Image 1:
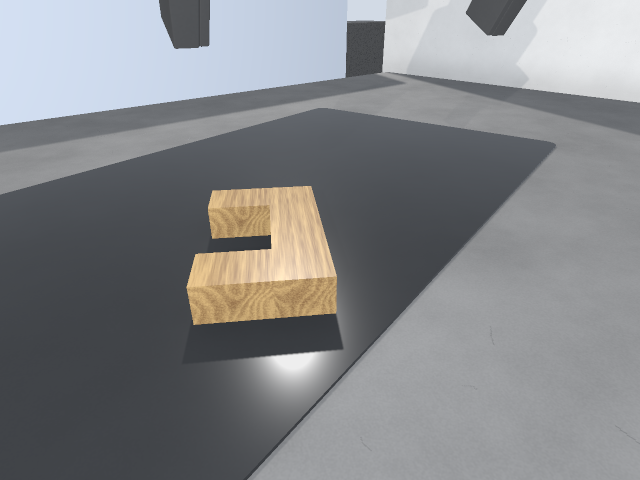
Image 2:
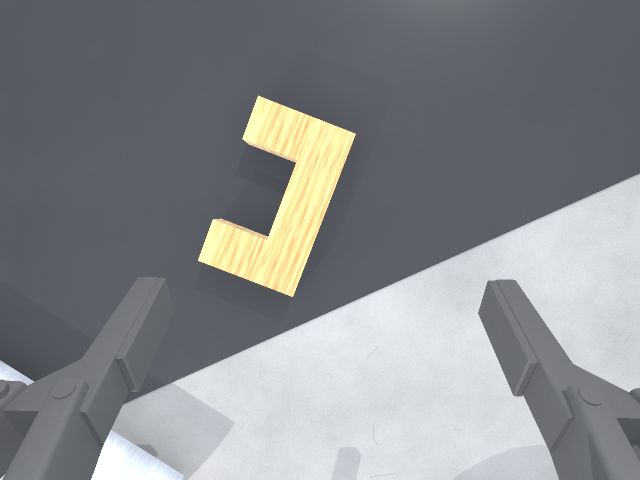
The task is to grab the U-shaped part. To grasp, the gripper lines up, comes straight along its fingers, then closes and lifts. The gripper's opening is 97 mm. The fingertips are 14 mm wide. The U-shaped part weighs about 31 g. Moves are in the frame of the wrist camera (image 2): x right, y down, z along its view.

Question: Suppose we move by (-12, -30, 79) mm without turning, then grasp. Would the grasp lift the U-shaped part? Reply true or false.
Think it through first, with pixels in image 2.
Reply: Open fingertips: (204, 214) and (396, 215)
Their height above the table: 12 mm
Way in: clear.
The fingers overlap it by 9 mm from their tips.
Width at the pads: 53 mm
Once gripped, the pads press on it about 10° from head-on.
Weight: about 31 g
Center of mass: (285, 201)
The pads can hold that.
Answer: true

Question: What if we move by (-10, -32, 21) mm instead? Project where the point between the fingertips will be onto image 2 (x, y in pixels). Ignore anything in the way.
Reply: (296, 199)
